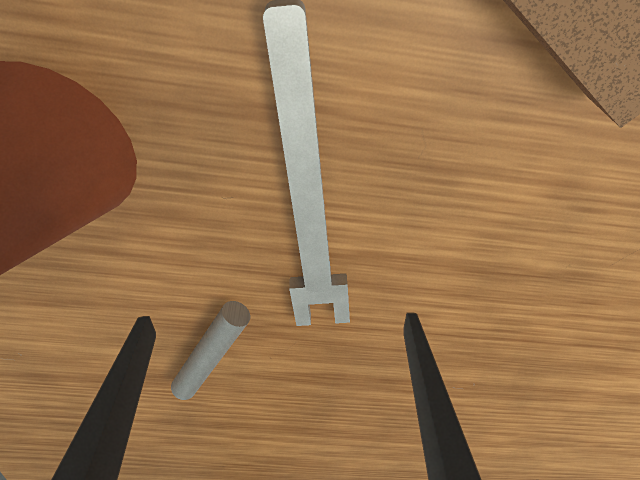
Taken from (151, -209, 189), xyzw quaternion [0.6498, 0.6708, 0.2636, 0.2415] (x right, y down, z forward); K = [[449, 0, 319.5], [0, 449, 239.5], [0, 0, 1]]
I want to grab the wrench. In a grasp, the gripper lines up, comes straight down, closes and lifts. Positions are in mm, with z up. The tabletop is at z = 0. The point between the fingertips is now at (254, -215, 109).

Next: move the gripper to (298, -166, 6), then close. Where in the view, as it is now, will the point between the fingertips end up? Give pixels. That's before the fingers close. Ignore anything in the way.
(383, 219)

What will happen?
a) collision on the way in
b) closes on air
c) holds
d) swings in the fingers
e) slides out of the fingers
a
